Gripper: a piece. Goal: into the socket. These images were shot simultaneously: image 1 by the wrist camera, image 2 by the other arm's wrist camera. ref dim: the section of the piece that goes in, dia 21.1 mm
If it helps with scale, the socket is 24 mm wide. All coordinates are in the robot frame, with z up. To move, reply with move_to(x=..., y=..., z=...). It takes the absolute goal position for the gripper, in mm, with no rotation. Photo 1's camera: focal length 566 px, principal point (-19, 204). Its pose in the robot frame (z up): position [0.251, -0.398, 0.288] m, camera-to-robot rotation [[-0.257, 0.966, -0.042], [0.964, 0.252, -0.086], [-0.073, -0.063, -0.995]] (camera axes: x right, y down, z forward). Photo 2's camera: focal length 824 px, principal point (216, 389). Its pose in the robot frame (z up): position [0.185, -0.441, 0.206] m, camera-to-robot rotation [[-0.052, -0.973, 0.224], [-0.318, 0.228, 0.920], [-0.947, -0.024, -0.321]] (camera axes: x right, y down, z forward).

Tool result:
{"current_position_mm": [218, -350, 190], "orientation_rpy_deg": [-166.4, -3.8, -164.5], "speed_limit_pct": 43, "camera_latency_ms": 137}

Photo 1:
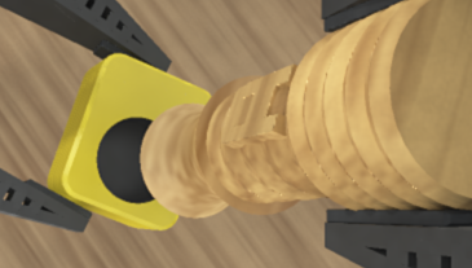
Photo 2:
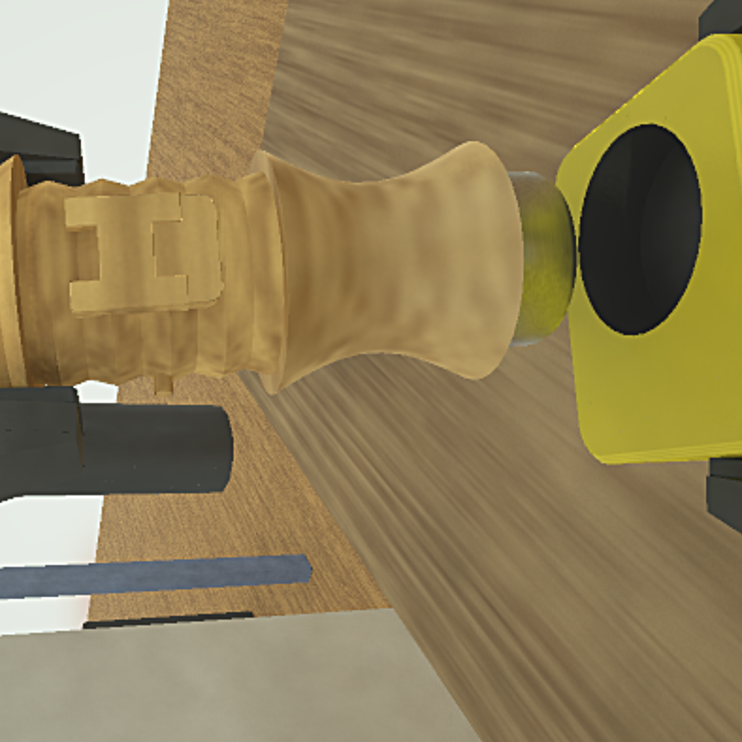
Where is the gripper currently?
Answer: [218, -350, 190]

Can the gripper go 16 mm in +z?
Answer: move_to(x=218, y=-350, z=206)
